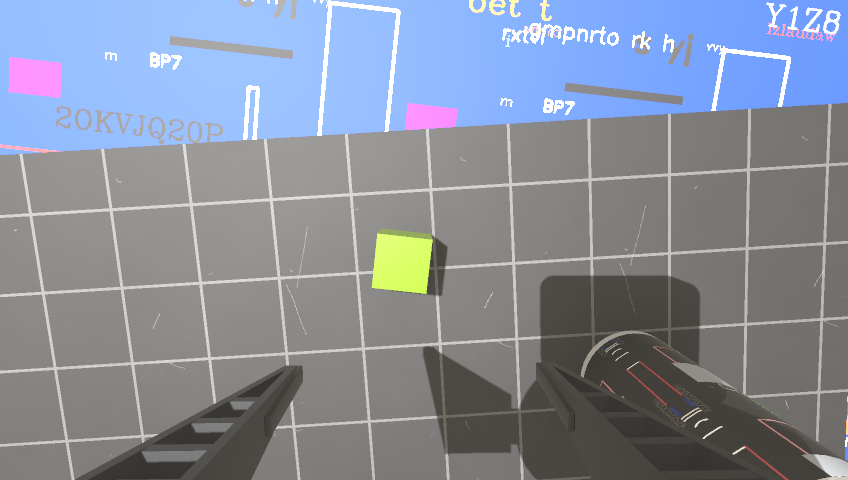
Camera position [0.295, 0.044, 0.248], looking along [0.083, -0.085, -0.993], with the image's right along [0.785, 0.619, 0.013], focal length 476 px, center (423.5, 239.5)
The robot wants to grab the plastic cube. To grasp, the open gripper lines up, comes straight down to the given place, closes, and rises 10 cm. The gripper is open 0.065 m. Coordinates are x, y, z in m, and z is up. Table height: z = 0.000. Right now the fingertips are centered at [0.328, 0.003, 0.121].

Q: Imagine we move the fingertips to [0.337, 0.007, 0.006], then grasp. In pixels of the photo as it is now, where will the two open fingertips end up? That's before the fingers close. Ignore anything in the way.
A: [375, 290] and [500, 288]

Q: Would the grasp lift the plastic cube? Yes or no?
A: No
